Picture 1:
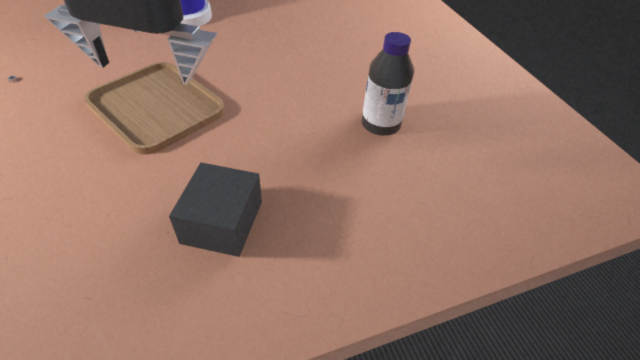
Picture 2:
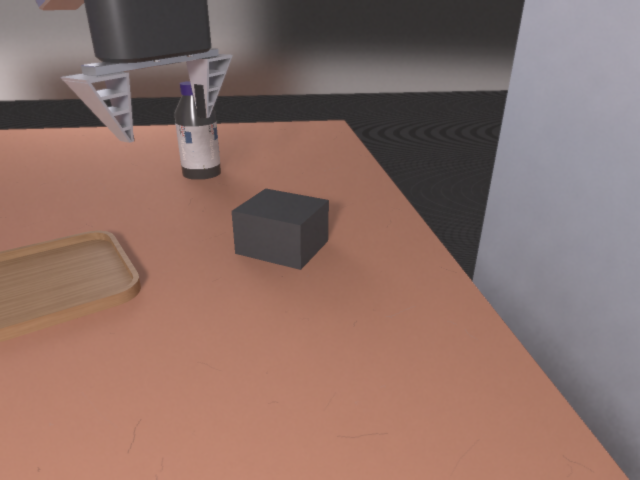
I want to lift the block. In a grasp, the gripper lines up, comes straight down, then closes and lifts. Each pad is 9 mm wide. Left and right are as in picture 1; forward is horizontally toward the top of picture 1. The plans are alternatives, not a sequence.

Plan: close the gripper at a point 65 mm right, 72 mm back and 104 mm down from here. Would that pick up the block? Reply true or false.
true

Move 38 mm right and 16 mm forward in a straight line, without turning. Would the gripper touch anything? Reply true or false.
false

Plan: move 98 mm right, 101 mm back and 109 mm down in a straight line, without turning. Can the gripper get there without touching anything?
No

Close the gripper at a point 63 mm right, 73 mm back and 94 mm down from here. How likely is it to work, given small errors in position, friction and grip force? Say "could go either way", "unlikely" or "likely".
likely

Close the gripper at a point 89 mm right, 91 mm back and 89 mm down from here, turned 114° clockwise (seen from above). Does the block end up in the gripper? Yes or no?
No

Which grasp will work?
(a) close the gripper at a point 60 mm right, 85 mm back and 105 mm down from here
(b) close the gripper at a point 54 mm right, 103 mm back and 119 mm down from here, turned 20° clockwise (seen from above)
(a)

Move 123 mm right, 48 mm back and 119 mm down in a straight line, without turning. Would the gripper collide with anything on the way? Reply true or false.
true

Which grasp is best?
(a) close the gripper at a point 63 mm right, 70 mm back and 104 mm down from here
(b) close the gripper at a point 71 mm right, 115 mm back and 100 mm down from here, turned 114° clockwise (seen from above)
(a)

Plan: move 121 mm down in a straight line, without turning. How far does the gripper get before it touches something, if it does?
All the way

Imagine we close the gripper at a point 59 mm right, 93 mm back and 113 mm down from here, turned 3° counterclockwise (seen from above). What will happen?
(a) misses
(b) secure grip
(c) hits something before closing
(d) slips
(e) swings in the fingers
b
